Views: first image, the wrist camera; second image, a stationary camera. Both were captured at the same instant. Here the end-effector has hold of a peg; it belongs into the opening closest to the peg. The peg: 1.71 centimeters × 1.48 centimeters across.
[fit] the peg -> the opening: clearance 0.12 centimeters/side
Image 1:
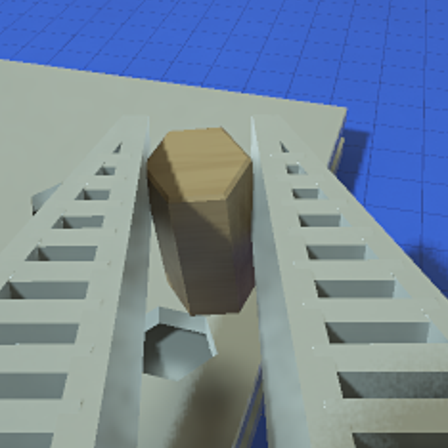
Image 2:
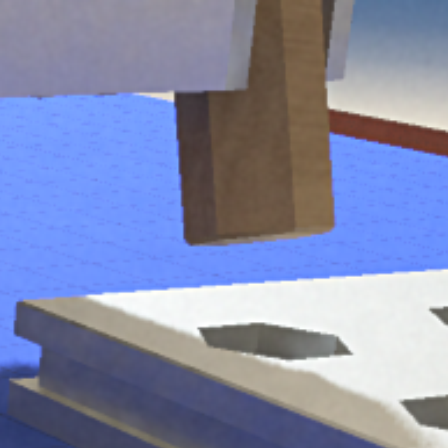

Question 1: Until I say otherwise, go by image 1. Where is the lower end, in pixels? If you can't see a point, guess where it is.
(214, 280)
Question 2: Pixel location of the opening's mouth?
(167, 341)
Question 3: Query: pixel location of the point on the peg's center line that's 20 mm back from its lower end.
(203, 213)
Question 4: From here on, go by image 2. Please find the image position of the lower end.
(259, 239)
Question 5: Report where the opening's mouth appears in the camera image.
(273, 340)
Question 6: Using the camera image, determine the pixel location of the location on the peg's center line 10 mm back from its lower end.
(253, 151)
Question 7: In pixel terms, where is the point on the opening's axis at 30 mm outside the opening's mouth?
(304, 87)
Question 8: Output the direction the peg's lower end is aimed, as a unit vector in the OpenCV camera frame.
[0.08, 0.99, 0.08]
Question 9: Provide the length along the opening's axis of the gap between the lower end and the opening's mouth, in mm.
13.5
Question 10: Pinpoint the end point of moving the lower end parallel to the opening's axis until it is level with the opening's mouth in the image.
(246, 354)
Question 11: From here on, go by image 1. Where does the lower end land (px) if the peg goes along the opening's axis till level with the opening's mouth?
(213, 334)
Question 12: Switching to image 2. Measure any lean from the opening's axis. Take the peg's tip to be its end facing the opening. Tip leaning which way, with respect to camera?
Toward the camera.
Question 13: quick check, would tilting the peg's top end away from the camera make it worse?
yes
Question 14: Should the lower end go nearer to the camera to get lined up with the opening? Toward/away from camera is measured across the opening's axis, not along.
No
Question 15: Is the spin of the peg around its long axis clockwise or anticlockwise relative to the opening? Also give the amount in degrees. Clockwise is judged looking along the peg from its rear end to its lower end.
18° anticlockwise
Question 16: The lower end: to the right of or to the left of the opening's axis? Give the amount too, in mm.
3.0 mm left
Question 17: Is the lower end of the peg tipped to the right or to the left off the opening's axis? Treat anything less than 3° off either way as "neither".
Right
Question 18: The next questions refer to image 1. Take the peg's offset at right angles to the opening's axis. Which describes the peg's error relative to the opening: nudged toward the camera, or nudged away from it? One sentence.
It's nudged away from the camera.
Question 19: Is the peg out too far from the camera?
Yes
